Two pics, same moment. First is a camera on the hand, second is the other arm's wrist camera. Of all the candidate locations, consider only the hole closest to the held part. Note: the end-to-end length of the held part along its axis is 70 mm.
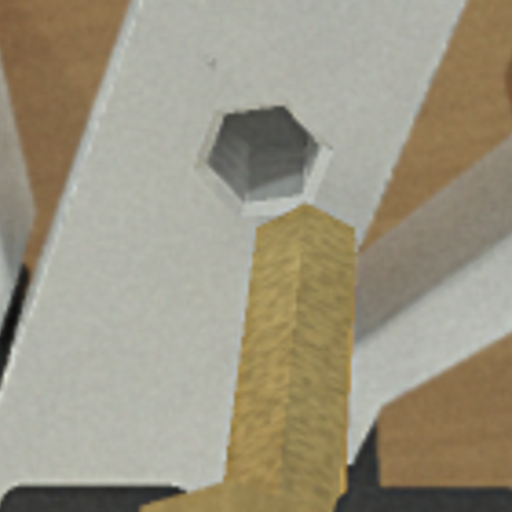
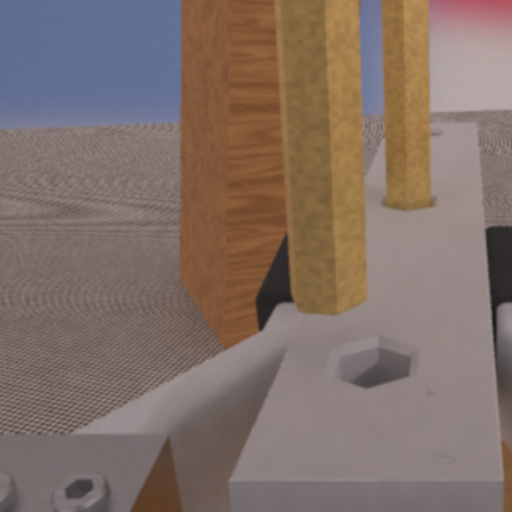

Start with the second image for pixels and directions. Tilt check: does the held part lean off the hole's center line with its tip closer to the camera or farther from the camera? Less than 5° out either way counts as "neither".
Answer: neither

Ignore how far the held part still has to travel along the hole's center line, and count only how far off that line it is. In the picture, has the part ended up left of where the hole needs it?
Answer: Yes

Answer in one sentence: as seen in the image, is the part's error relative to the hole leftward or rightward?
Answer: Its error is leftward.

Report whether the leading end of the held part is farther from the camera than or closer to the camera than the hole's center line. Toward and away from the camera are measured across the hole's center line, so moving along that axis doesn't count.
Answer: Farther

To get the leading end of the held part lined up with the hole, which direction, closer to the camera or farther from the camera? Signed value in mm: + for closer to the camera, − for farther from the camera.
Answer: 3.7

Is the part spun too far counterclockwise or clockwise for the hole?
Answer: Counterclockwise

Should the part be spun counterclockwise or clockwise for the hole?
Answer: Clockwise
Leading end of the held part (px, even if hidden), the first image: (306, 249)
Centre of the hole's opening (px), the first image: (263, 160)
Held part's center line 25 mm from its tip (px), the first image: (288, 451)
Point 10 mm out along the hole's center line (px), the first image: (254, 229)
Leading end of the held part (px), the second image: (329, 300)
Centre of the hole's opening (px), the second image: (373, 360)
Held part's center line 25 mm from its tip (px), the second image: (318, 43)
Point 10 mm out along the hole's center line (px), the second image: (369, 262)
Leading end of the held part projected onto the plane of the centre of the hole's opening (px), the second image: (331, 344)
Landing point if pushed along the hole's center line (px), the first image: (309, 216)
